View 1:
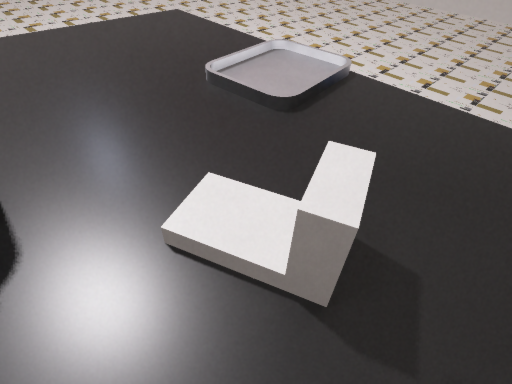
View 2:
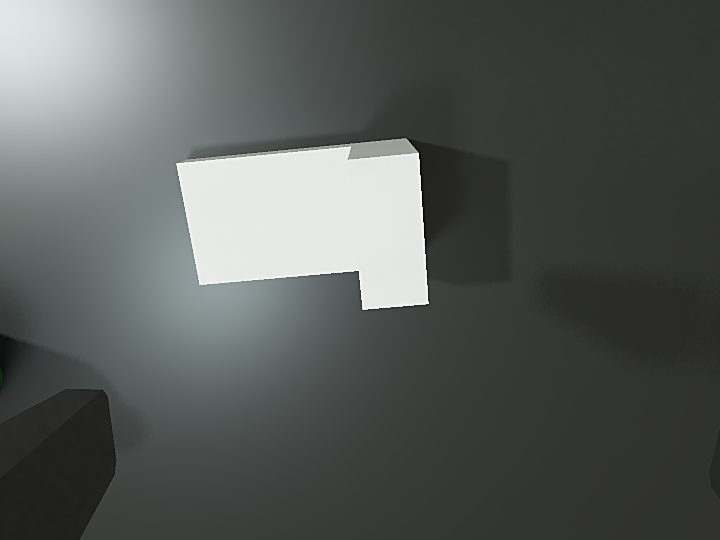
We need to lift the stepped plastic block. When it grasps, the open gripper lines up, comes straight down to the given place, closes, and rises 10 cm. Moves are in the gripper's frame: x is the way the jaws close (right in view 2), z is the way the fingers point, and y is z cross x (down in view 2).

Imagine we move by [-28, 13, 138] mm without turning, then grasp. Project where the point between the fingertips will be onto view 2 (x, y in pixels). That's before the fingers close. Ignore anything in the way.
[320, 270]

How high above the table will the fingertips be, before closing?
45 mm

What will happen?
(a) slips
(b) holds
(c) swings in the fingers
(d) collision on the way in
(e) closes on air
b

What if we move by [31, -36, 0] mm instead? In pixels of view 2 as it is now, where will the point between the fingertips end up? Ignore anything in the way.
[614, 249]

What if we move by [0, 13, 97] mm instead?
[389, 305]
